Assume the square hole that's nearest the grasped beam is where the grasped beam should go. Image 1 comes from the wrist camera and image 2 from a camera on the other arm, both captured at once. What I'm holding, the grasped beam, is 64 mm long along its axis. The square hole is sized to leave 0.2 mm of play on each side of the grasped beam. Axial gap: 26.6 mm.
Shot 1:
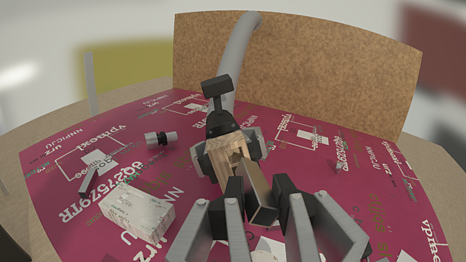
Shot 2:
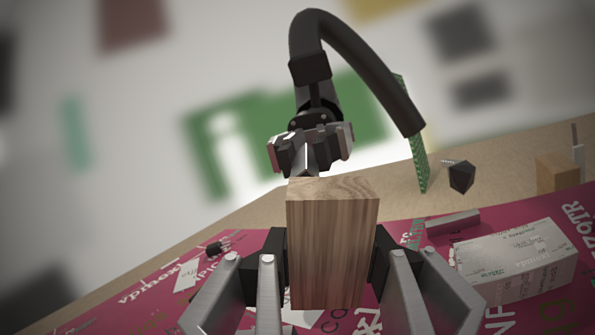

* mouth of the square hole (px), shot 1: (235, 156)
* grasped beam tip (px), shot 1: (246, 167)
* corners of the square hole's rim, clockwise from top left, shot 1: (226, 151), (241, 146), (245, 160), (230, 164)
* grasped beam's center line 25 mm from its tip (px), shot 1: (251, 182)
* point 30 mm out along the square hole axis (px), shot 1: (241, 171)
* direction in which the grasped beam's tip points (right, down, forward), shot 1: [-0.11, -0.27, 0.96]
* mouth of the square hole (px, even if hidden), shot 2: (315, 202)
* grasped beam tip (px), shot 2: (305, 183)
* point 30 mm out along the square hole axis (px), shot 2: (312, 181)
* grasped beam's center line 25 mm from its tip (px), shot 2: (305, 169)
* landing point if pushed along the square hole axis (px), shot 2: (305, 201)
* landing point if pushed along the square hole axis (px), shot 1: (240, 154)
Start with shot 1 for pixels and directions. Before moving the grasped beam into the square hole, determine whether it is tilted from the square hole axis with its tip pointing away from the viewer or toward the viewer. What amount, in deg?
3° away
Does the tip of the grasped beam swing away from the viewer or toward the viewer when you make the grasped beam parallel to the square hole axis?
toward
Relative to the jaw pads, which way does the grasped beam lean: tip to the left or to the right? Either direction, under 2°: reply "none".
left
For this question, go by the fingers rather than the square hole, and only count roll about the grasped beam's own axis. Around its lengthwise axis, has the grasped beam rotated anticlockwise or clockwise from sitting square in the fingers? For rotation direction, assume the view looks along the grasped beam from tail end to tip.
clockwise
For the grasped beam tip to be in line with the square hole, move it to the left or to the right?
left
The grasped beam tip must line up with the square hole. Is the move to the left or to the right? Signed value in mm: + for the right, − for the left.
-4.9
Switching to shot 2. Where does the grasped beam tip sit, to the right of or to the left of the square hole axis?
left
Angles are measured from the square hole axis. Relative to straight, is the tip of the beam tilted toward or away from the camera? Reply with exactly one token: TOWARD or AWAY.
AWAY
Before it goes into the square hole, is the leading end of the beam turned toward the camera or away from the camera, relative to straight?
away
